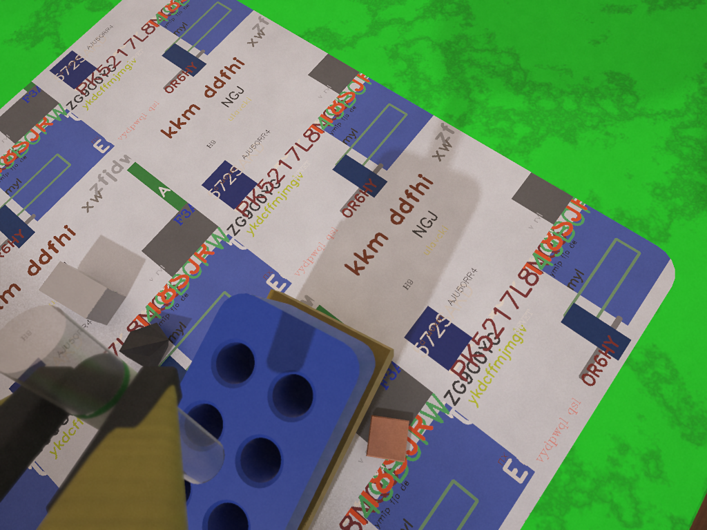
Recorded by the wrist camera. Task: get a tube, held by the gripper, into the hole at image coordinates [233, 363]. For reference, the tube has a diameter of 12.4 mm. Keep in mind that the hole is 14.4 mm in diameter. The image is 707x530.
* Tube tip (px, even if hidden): [204, 460]
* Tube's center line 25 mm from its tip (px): [161, 430]
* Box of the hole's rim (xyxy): [214, 342, 253, 384]
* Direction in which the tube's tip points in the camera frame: [0.15, 0.62, 0.77]
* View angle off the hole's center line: 24 degrees

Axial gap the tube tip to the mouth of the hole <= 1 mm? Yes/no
No
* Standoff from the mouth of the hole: 27.8 mm
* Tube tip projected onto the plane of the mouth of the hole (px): [244, 439]

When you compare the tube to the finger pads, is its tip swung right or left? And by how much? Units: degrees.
9 degrees right

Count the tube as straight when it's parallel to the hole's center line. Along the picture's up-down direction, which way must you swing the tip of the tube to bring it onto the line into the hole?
Upward

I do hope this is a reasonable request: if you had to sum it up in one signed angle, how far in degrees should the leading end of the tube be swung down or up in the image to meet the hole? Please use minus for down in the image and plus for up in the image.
+27°
